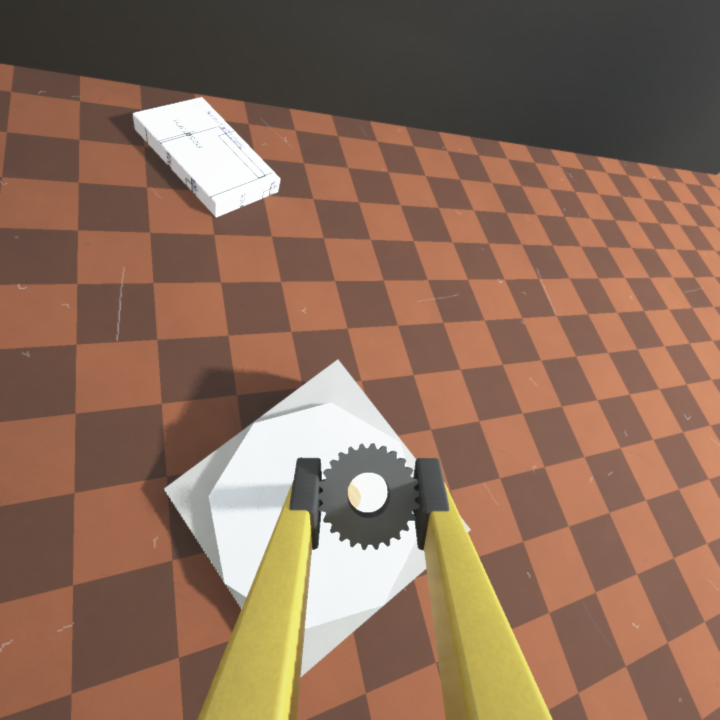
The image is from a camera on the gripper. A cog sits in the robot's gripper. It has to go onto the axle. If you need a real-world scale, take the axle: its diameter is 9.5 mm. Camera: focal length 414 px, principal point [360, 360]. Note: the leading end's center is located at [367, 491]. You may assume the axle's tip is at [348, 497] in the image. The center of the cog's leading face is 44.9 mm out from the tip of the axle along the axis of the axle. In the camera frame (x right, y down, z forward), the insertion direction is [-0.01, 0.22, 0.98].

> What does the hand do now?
Move the cog 6 mm left and 6 mm down in the image. Then push it straight on.
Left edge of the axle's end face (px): [335, 497]
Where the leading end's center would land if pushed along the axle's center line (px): [364, 480]
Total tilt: 0°
